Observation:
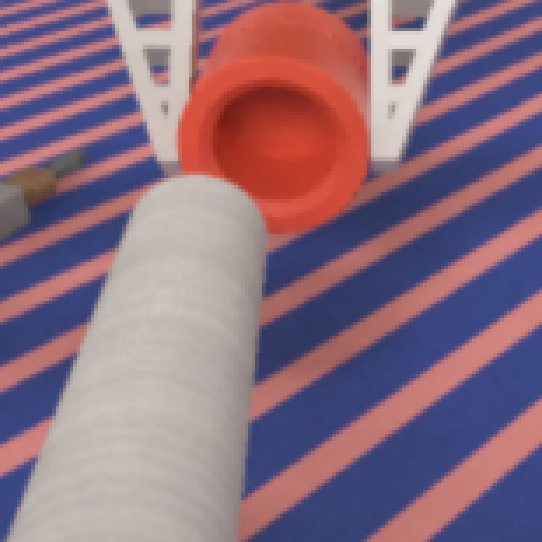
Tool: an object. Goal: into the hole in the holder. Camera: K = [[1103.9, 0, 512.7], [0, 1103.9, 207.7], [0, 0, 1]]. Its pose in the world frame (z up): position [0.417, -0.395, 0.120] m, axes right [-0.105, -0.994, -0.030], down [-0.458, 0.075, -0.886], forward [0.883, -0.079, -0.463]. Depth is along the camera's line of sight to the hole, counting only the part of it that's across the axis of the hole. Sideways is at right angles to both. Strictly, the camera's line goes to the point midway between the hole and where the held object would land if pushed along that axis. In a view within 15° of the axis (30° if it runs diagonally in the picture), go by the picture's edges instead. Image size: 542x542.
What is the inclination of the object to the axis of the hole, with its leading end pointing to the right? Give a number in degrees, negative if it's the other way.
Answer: -2.7
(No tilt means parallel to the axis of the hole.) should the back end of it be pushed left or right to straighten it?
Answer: left
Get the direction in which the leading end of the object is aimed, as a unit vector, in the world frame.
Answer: [1.00, 0.06, -0.06]
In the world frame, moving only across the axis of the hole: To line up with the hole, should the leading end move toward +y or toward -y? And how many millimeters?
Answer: -y, 5.9 mm
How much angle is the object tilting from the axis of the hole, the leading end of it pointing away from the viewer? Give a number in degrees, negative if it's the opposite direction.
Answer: 2.2
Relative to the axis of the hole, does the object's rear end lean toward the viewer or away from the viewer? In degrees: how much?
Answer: toward, 2.2°
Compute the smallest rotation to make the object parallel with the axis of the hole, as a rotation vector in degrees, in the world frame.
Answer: [0, -1, -3]
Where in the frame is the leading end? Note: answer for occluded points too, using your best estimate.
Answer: (199, 233)
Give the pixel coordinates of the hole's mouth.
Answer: (274, 149)
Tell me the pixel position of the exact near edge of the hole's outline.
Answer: (291, 93)
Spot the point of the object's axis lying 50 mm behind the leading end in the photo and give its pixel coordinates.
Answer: (143, 469)
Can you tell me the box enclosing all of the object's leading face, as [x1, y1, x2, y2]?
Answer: [139, 180, 258, 285]
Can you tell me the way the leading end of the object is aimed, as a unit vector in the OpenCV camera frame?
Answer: [-0.16, -0.39, 0.90]
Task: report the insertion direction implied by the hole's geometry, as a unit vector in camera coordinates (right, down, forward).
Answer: [-0.10, -0.42, 0.90]
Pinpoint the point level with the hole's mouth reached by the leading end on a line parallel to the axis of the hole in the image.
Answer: (234, 134)
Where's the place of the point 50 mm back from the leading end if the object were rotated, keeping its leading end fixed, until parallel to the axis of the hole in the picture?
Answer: (112, 481)
